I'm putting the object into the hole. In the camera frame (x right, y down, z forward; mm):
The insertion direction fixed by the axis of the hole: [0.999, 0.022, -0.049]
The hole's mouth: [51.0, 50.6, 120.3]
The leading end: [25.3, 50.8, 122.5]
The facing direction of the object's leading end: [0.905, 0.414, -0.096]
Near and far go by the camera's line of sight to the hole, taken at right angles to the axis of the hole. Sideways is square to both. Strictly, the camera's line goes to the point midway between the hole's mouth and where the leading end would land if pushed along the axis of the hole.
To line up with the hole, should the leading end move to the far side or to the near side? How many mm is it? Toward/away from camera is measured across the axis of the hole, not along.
Near side, 1 mm
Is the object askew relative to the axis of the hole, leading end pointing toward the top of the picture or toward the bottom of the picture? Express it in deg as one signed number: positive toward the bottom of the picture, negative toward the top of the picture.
+23
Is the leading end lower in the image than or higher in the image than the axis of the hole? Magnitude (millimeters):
0 mm
